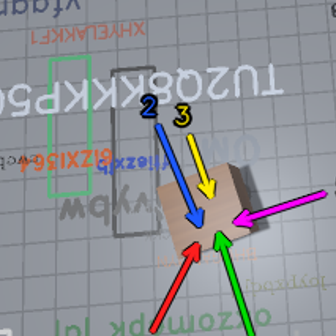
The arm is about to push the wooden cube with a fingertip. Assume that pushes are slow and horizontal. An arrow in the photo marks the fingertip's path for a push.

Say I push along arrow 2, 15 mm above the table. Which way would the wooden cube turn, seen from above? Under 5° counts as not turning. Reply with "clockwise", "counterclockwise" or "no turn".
counterclockwise
